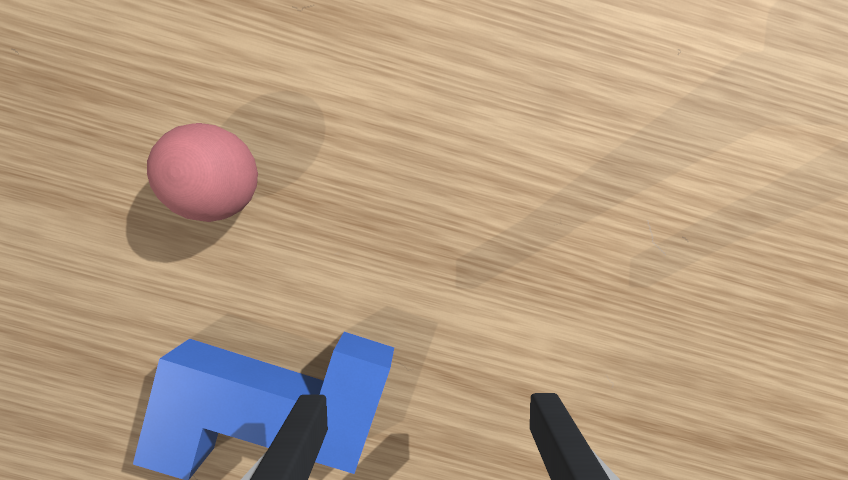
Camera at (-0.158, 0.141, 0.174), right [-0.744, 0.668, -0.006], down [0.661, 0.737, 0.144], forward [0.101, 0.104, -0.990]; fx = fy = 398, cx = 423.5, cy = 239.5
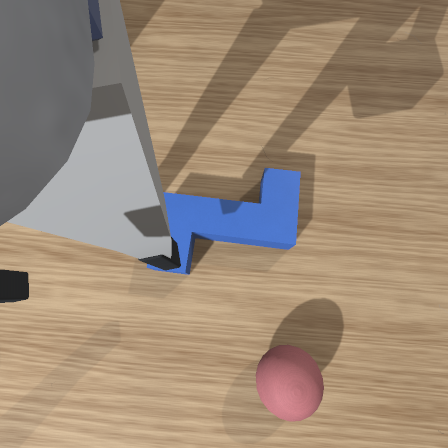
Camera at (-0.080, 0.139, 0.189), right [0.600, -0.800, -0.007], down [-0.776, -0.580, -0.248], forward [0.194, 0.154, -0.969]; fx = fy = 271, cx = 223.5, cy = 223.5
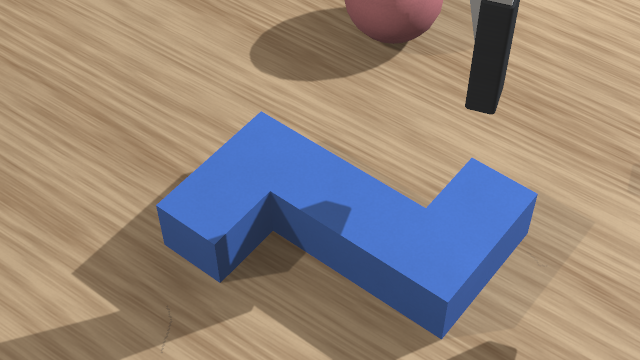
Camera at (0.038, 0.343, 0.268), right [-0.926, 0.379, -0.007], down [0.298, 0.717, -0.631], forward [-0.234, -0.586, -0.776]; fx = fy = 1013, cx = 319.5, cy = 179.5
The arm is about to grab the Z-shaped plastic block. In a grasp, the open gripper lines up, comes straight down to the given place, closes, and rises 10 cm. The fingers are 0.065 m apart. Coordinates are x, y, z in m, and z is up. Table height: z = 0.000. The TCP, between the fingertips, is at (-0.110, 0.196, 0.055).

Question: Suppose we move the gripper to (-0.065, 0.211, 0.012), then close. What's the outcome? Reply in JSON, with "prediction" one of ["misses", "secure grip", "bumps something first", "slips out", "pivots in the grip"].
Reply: {"prediction": "bumps something first"}

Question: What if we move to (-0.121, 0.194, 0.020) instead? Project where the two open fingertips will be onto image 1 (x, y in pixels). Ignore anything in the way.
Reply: (364, 342) and (524, 341)

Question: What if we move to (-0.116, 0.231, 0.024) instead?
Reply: (416, 418) and (575, 417)

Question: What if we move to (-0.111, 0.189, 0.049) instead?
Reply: (320, 386) and (514, 384)

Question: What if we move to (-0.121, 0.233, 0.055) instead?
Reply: (430, 468) and (628, 467)

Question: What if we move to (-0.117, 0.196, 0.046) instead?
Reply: (349, 383) and (539, 382)

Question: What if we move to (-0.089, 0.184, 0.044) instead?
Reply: (270, 408) and (455, 407)

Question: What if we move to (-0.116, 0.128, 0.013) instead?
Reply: (248, 229) and (407, 228)
